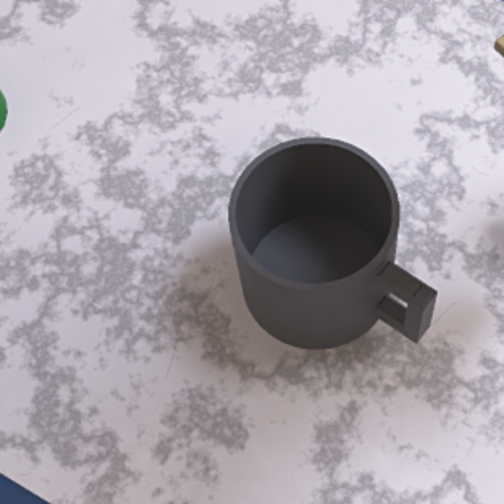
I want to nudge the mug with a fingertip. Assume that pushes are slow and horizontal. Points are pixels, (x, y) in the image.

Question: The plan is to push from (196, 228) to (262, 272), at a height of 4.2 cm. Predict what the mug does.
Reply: It slides, and turns counterclockwise by about 25° (seen from above).
